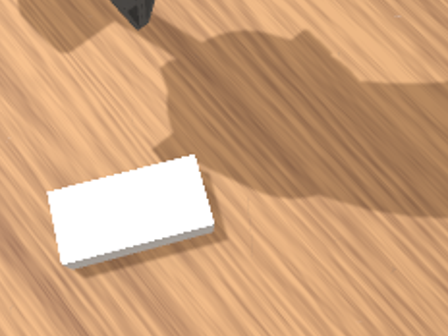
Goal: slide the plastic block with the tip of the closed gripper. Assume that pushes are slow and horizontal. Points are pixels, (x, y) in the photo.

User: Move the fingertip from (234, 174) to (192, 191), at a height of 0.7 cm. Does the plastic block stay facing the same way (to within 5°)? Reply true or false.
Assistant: true
